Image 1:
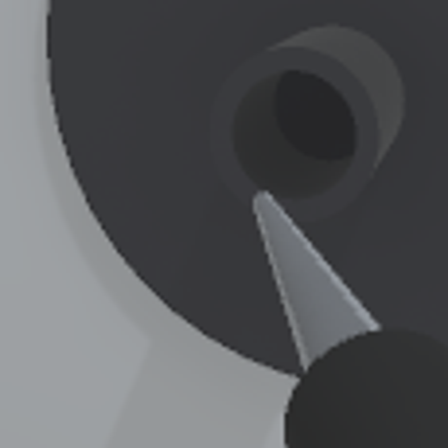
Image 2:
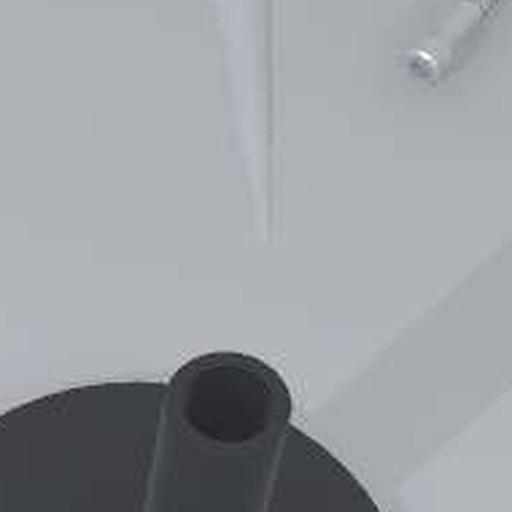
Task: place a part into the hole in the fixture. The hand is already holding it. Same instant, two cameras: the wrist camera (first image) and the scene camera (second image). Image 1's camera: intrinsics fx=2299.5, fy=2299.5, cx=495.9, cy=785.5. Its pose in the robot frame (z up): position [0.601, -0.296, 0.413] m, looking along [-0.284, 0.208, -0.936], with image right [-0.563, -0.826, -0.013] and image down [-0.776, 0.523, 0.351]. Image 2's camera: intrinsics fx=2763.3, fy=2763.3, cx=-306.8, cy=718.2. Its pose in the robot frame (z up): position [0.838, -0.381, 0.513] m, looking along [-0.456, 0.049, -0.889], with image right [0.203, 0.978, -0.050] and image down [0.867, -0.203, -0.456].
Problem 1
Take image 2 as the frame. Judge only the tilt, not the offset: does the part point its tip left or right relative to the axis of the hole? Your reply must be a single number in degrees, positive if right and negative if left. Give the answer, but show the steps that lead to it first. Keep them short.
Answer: Tip at (265, 235)
30 mm back along its center line: (248, 64)
If it were straight, that would be at (292, 110)
The difference has a component of 53.5 px left
At about 6.83 px/mm, that's 53.5 / 6.83 = 7.8 mm
Its rear end leans asin(7.8 / 30) = 15° that way, so its tip points right
Final answer: 15
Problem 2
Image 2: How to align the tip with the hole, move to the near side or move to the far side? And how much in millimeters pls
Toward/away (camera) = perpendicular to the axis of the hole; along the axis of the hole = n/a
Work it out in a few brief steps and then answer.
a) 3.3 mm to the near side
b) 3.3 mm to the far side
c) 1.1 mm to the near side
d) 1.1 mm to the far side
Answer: Tip at (265, 235), hole at (228, 403)
Gap along the axis ≈ 42.6 mm
Pushed straight in, it lands at (231, 387)
Its miss has a component of 16.2 px to the far side
Scale that way ≈ 4.9 px/mm
Offset = 16.2 / 4.9 = 3.3 mm
Final answer: a
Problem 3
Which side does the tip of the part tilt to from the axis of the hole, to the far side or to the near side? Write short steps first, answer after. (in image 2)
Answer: Tip at (265, 235)
30 mm back along its center line: (248, 64)
If it were straight, that would be at (292, 110)
The difference has a component of 49.3 px to the far side
At about 5.3 px/mm, that's 49.3 / 5.3 = 9.3 mm
Its rear end leans asin(9.3 / 30) = 18° that way, so its tip points to the near side
Final answer: near side
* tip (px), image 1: (261, 201)
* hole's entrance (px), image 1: (294, 135)
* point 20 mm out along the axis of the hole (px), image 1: (278, 150)
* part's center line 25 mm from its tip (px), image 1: (314, 297)
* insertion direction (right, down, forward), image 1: [0.01, -0.35, 0.94]
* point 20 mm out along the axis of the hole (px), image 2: (243, 335)
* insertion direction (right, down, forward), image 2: [0.05, 0.46, 0.89]
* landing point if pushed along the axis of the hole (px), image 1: (298, 162)
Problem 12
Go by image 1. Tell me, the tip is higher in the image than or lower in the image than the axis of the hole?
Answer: lower
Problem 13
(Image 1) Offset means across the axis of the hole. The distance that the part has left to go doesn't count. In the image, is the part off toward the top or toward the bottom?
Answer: Bottom
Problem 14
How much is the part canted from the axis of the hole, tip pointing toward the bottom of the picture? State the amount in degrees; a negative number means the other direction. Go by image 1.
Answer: -16
